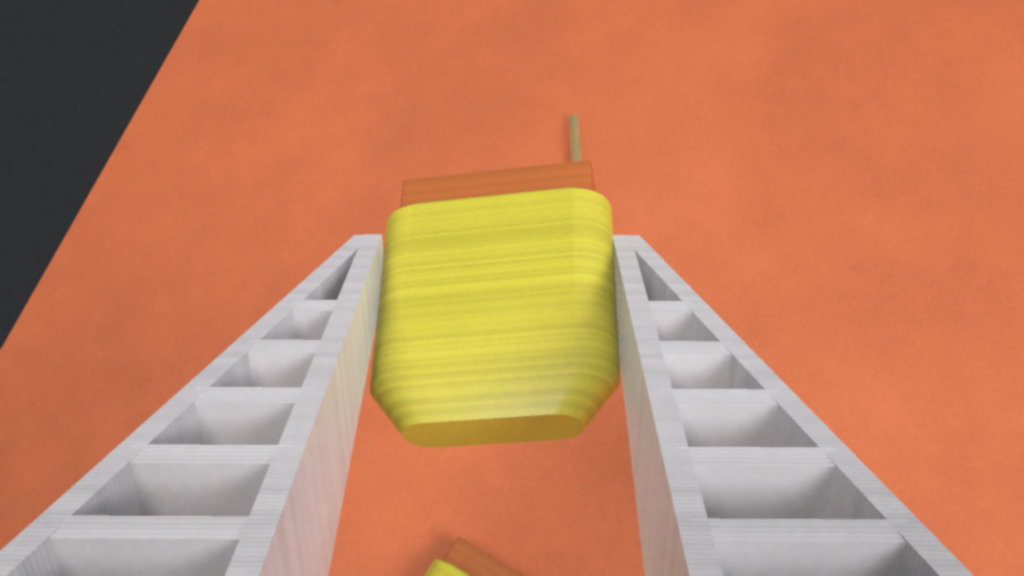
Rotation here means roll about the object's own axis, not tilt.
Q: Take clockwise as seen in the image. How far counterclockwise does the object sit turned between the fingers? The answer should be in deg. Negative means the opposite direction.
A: +10

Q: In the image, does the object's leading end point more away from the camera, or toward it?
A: away
